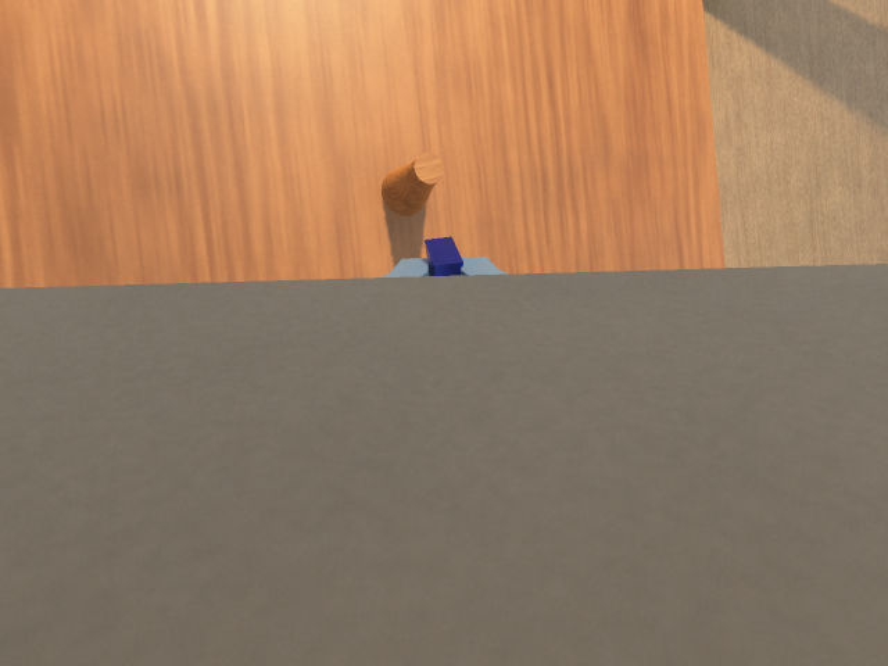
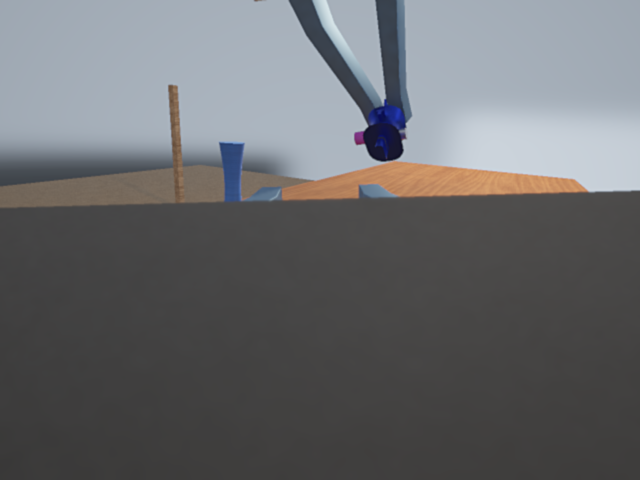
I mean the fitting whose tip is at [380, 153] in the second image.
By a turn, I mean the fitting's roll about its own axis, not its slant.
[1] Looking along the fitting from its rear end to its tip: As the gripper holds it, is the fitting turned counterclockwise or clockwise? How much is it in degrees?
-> counterclockwise, 10.7°

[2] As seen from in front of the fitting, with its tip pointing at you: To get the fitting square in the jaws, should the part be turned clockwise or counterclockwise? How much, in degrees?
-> counterclockwise, 10.7°

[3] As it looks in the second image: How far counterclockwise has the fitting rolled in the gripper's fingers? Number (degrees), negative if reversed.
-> -10.7
